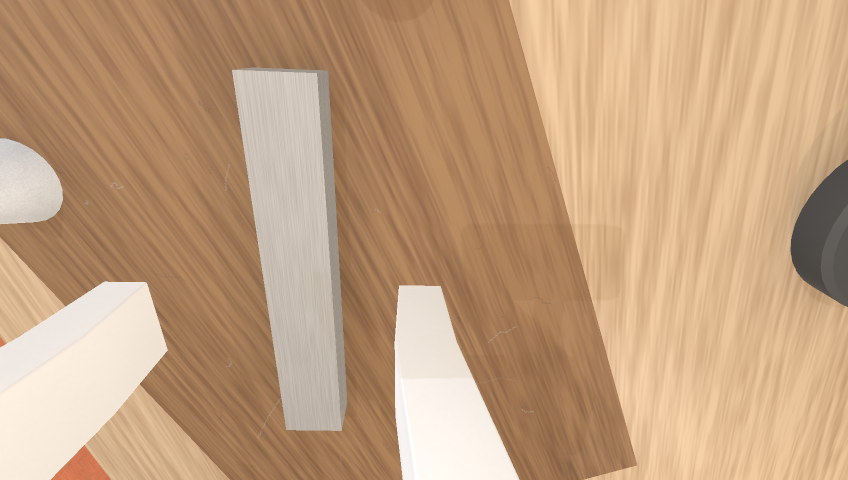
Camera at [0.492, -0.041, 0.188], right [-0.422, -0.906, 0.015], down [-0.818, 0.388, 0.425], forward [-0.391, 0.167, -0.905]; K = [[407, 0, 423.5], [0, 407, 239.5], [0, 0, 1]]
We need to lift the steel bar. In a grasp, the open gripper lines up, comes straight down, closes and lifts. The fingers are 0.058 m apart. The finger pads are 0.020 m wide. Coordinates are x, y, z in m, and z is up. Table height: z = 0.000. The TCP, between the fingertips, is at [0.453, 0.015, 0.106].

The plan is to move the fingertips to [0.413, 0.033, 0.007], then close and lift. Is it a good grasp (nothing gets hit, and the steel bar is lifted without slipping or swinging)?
No

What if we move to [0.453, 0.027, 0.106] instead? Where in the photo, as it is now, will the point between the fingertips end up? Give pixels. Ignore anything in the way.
[237, 336]

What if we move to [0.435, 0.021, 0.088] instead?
[314, 331]
